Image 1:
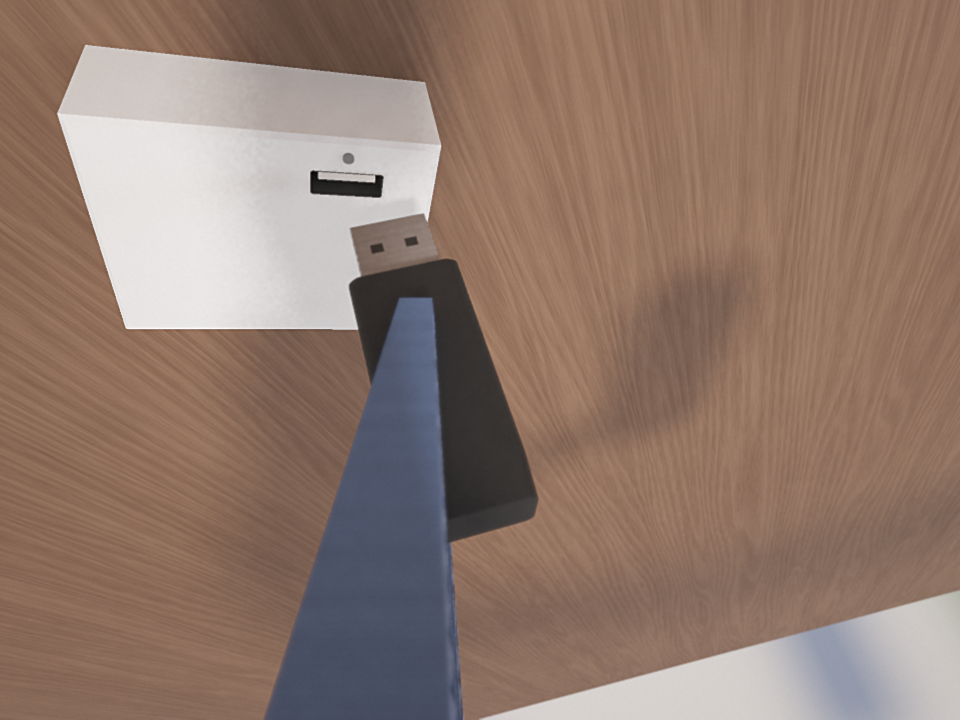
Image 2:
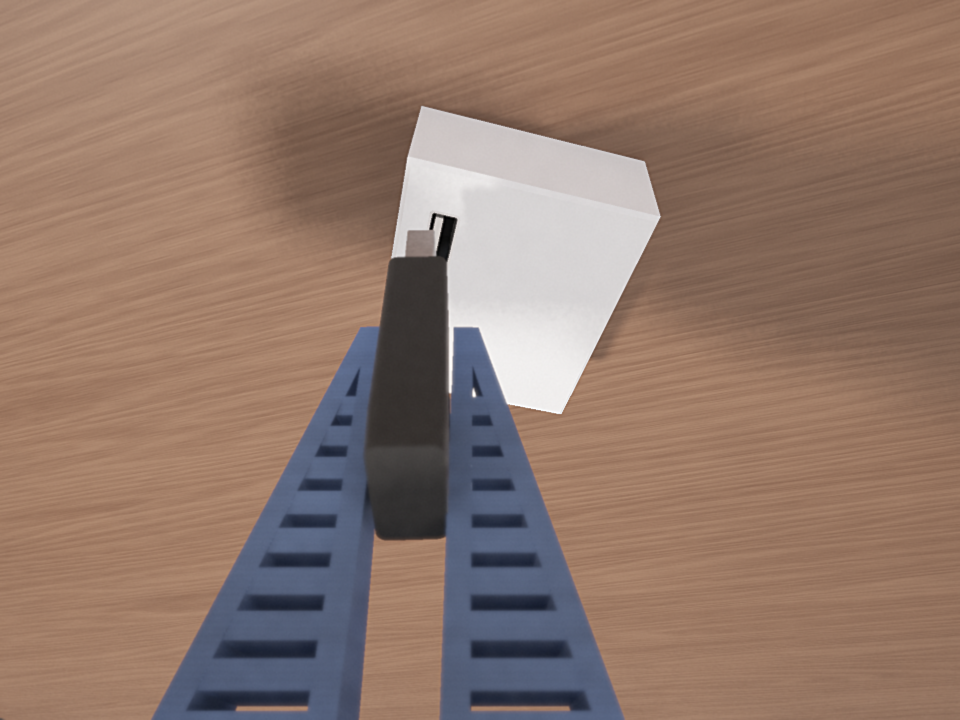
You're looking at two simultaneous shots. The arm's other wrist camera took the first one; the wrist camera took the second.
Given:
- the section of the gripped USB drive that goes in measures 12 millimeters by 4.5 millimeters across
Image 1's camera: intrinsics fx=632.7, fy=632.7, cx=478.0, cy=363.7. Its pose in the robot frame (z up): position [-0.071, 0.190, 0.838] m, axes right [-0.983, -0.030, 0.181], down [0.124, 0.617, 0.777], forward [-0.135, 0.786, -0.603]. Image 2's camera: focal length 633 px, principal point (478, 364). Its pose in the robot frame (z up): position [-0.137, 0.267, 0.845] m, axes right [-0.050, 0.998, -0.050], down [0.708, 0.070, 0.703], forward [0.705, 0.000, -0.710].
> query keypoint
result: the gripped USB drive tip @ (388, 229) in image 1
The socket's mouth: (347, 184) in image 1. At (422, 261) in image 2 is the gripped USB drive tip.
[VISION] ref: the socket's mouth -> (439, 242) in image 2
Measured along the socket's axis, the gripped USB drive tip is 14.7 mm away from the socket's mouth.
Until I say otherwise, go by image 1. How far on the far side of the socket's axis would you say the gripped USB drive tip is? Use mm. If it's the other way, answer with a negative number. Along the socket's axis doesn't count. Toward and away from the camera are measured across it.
-1.5

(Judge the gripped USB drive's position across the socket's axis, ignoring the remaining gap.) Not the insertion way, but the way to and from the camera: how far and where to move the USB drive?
1.5 mm farther from the camera

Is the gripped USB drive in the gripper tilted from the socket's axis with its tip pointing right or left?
Left

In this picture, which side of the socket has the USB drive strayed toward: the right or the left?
It has strayed toward the right.

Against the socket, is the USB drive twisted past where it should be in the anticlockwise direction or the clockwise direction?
anticlockwise

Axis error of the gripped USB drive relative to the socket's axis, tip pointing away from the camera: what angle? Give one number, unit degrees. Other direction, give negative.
-4.6

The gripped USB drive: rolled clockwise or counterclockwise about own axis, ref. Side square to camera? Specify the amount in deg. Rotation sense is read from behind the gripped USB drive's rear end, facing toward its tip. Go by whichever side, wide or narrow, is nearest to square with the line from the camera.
Clockwise, 5.3°

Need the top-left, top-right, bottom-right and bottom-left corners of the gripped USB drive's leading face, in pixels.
(348, 226), (424, 211), (425, 232), (353, 246)

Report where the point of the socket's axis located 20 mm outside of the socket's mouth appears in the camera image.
(354, 262)

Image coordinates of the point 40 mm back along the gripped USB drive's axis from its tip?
(452, 450)

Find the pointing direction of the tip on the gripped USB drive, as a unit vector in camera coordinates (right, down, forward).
[-0.28, -0.81, 0.52]

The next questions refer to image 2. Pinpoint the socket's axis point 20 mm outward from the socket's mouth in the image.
(428, 309)

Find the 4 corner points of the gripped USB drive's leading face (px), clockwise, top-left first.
(407, 229), (434, 229), (437, 291), (411, 292)

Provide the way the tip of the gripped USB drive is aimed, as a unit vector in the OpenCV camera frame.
[-0.04, -0.63, 0.78]

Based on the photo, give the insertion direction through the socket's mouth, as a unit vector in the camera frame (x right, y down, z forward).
[0.05, -0.70, 0.71]

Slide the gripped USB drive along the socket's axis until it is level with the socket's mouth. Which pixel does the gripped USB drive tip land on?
(431, 215)

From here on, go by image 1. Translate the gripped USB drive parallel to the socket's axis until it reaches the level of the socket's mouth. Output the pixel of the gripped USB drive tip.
(380, 174)

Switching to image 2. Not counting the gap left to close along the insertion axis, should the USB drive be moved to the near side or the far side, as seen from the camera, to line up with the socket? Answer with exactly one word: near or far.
far

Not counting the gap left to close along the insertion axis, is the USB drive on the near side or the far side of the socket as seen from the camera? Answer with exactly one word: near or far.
near
